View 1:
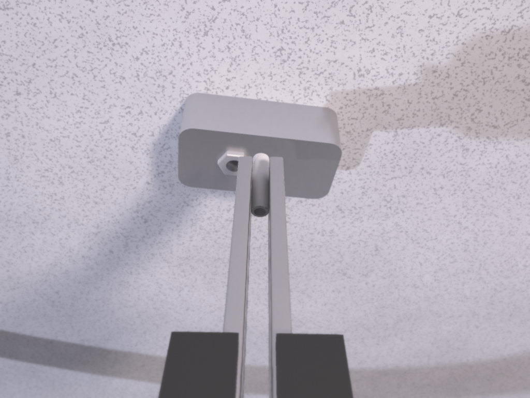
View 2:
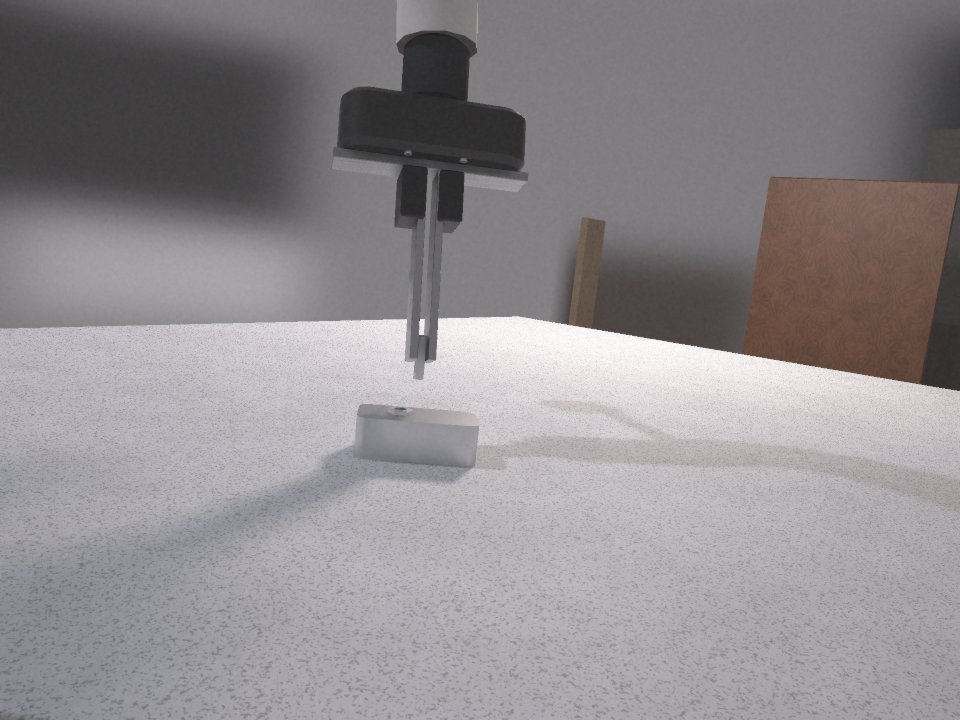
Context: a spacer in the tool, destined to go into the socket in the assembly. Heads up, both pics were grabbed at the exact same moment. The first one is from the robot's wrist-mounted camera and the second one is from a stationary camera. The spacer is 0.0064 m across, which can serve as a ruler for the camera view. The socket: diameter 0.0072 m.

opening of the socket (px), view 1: (234, 166)
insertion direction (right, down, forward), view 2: [-0.11, 0.98, 0.14]
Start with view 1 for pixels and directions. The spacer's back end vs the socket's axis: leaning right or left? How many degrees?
0 degrees
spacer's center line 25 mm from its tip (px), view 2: (421, 338)
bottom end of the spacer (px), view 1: (260, 159)
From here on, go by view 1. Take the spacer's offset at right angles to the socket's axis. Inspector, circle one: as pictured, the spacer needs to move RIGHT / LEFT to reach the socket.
Left
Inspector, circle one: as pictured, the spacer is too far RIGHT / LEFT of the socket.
Right
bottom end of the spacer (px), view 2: (418, 378)
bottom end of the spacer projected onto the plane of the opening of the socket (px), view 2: (415, 402)
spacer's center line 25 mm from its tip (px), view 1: (259, 207)
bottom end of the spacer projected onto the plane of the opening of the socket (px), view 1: (261, 133)
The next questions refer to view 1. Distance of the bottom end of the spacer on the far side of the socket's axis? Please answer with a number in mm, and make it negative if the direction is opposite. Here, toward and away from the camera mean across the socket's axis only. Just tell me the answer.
-19.8
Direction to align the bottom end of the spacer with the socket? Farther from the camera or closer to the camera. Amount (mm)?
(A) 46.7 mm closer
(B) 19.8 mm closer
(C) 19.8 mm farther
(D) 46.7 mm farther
C
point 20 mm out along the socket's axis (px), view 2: (403, 375)
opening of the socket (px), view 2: (400, 408)
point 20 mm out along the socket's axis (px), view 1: (231, 200)
